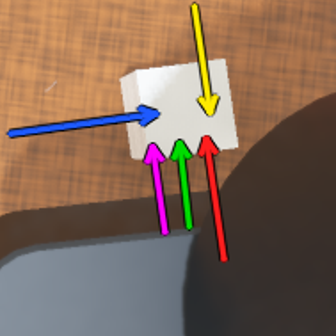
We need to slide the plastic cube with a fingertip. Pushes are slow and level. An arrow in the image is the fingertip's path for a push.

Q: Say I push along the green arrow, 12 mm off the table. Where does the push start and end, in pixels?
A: From [189, 227] to [179, 143]

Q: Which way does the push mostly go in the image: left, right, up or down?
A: up

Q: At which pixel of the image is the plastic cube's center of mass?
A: [175, 111]

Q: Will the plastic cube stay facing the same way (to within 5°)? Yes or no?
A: Yes
